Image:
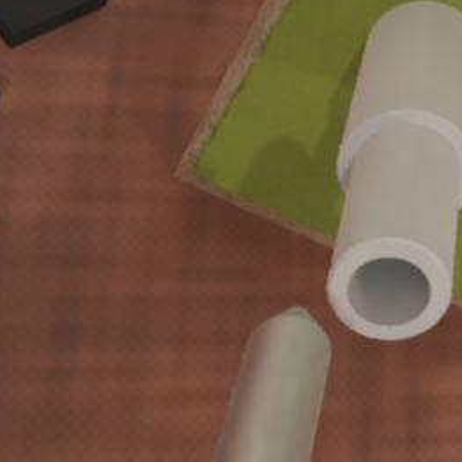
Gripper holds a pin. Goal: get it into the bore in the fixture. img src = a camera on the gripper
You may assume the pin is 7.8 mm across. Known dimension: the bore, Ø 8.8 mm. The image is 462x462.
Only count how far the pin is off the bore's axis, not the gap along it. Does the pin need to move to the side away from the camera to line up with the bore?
Yes
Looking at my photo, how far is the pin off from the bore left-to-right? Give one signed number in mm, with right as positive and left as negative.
-8.5 mm
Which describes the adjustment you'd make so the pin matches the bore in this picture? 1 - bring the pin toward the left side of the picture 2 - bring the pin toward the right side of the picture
2
